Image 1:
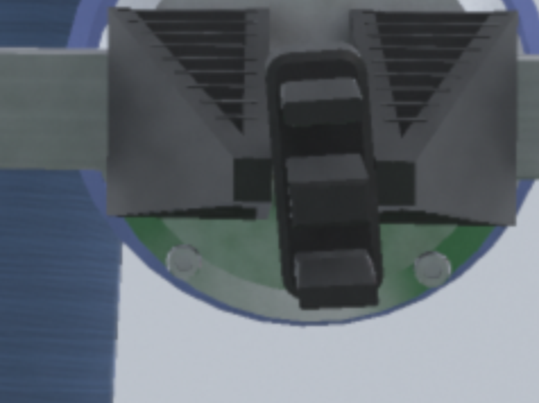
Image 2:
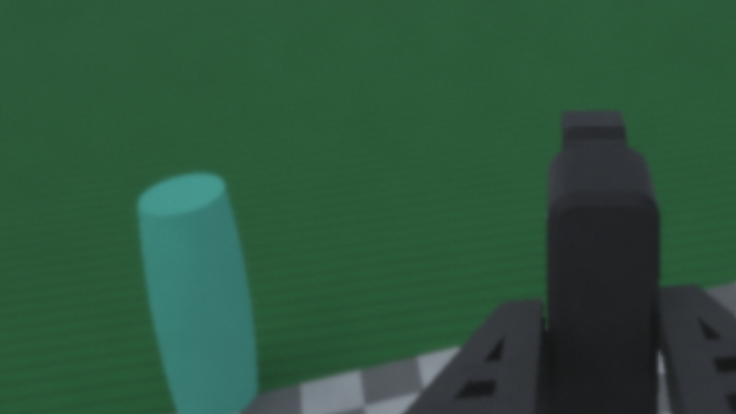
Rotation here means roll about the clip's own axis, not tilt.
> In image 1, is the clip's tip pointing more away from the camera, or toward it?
Toward
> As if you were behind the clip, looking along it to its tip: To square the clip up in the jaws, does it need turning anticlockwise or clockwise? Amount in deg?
5° anticlockwise
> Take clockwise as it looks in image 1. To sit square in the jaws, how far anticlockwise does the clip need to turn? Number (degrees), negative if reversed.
-5
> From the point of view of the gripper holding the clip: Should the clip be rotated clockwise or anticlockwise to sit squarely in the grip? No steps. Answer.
Anticlockwise
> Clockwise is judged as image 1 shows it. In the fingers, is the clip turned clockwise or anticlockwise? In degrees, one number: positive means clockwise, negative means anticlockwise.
-5
